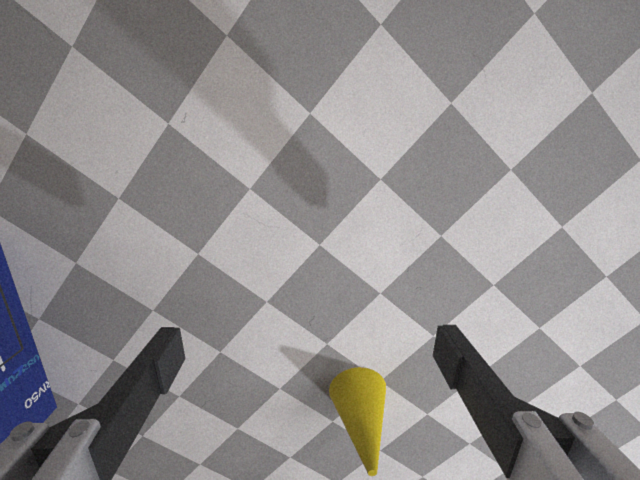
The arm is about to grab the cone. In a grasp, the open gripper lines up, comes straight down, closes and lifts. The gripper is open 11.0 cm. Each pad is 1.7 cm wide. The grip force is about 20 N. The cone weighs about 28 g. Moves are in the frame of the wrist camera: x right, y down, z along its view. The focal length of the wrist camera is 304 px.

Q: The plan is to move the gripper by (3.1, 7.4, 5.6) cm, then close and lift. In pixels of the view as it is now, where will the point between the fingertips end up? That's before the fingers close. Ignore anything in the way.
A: (363, 430)

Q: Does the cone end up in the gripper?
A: Yes.
